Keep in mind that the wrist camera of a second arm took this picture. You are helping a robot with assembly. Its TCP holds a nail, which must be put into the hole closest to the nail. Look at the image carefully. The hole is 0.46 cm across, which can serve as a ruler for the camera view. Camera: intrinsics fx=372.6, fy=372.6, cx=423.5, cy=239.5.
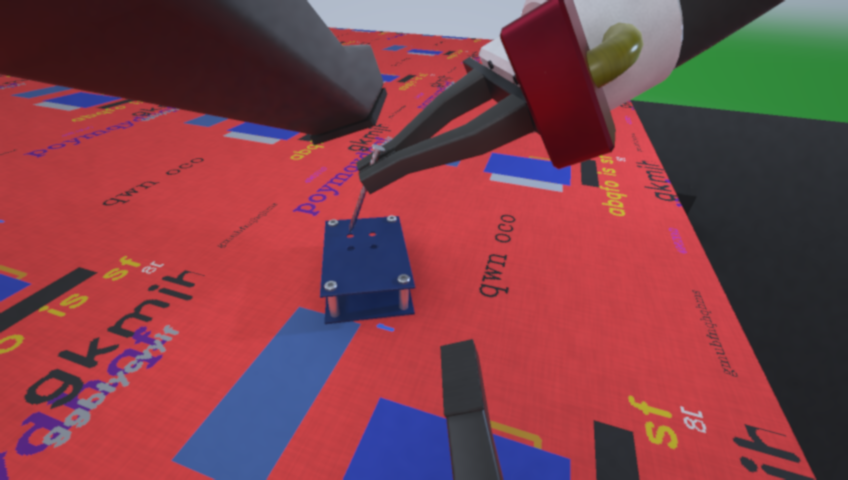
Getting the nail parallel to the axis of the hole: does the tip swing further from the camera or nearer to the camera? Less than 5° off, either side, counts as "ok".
ok

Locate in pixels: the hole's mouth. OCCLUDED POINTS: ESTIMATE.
(350, 235)

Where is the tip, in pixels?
(349, 232)

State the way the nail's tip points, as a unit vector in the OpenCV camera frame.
[-0.37, 0.81, 0.45]

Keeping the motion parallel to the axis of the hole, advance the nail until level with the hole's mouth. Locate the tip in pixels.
(350, 234)
